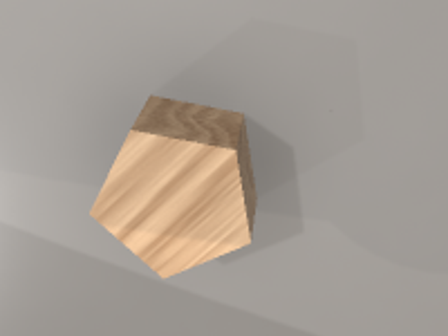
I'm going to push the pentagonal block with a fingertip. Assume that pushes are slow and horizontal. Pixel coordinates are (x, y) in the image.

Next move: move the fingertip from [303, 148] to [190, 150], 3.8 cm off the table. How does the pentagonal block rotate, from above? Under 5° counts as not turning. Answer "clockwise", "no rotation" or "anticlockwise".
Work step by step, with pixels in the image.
In the image, it goes mostly left.
The center of mass is at [181, 183]. Projected to the push's height, it's at [176, 199].
The push's line passes above the center of mass.
Pushing left, above the center of mass, turns it counterclockwise.
Answer: anticlockwise
